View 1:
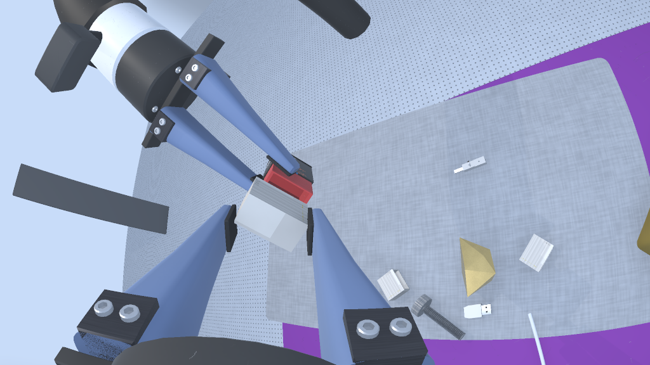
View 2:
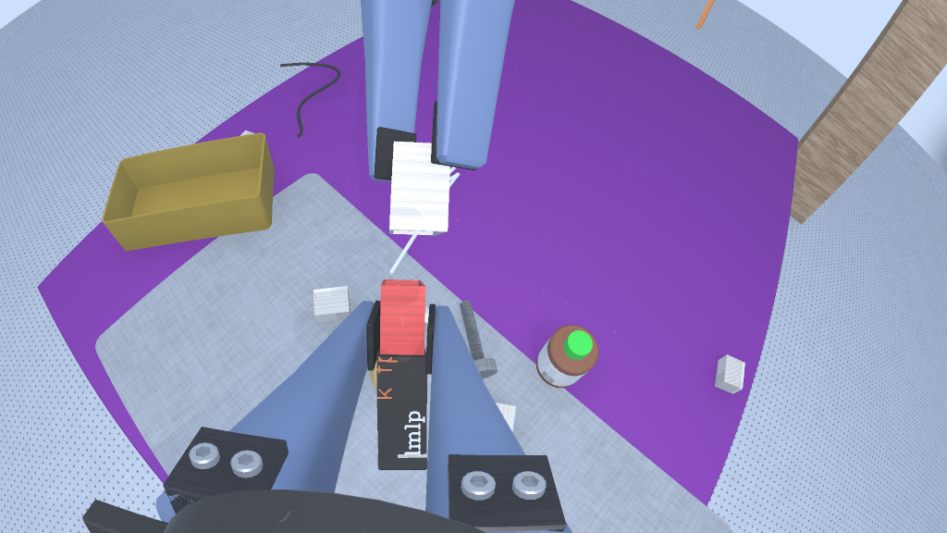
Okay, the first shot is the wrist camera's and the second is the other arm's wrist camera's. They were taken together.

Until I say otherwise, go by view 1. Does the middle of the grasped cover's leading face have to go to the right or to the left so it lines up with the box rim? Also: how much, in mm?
6.3 mm right

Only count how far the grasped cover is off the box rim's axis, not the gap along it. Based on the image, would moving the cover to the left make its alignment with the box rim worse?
Yes

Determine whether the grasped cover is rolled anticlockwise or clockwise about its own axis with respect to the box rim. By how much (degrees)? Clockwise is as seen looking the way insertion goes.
1° anticlockwise

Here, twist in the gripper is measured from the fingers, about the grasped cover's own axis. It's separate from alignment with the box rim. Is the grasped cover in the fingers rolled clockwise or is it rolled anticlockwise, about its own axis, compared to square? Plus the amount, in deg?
28° clockwise

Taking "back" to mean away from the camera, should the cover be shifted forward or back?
forward

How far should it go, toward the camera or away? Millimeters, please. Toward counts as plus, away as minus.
+1.5 mm

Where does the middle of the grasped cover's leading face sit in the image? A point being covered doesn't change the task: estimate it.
x=274, y=203

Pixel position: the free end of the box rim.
x=286, y=191

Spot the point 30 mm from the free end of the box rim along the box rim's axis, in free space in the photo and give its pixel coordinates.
x=284, y=210

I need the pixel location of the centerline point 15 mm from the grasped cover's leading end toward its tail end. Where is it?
x=272, y=213

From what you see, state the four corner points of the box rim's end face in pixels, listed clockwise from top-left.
x=271, y=170, x=313, y=194, x=301, y=212, x=260, y=189

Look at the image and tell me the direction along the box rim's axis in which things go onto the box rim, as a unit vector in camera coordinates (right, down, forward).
[-0.08, -0.33, 0.94]

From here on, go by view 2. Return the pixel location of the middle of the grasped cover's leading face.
x=415, y=232

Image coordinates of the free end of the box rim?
x=402, y=282

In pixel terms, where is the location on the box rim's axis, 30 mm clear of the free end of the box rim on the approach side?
x=405, y=198

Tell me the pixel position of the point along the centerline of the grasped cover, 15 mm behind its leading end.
x=417, y=189

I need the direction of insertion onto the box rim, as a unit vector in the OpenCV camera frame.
[-0.03, 1.00, 0.05]

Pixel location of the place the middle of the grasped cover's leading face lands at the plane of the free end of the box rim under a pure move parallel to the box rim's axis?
x=413, y=283

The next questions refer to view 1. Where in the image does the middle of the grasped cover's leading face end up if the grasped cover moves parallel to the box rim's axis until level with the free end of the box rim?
x=276, y=192
